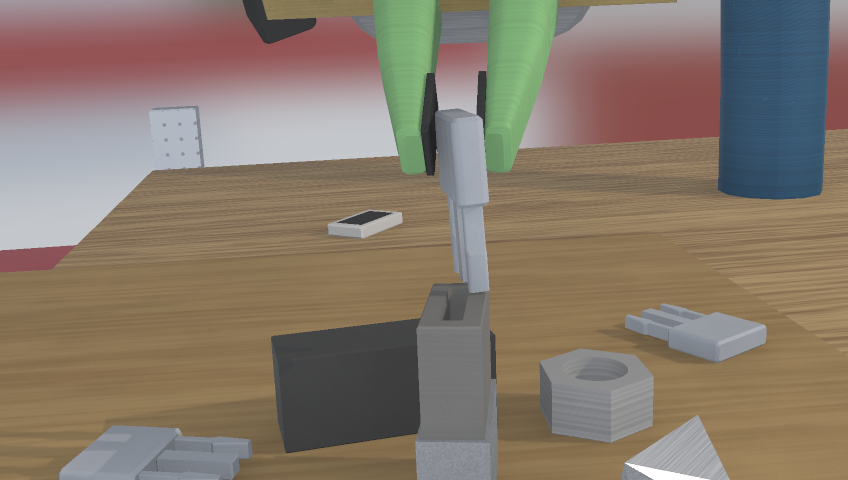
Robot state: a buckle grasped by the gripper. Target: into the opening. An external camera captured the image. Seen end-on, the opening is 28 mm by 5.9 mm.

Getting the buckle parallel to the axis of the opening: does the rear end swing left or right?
right

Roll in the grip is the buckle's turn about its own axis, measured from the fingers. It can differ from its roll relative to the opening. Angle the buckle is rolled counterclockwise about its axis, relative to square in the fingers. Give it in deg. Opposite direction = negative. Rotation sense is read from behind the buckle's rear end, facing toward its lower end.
15

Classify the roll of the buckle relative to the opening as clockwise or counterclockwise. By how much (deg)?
counterclockwise, 15°

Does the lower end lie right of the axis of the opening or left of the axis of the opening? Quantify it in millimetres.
right, 4 mm

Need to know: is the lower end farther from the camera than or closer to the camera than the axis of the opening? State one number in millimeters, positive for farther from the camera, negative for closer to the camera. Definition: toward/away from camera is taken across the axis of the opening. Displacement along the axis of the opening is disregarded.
19

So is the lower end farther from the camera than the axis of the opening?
yes

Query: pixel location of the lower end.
[471, 280]

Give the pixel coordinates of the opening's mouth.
[455, 303]

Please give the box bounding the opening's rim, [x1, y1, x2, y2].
[438, 287, 470, 320]

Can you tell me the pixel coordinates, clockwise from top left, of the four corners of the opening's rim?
[448, 287], [470, 287], [462, 320], [438, 320]

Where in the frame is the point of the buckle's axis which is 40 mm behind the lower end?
[458, 138]

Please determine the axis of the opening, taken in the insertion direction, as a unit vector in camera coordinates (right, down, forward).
[0.04, 0.97, 0.23]

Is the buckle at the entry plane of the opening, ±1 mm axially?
yes

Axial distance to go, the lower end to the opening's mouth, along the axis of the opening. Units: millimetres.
1 mm

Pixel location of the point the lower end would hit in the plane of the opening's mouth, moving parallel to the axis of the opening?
[471, 282]

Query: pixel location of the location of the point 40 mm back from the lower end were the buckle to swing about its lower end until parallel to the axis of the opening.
[467, 138]

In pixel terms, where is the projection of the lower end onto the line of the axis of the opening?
[455, 301]
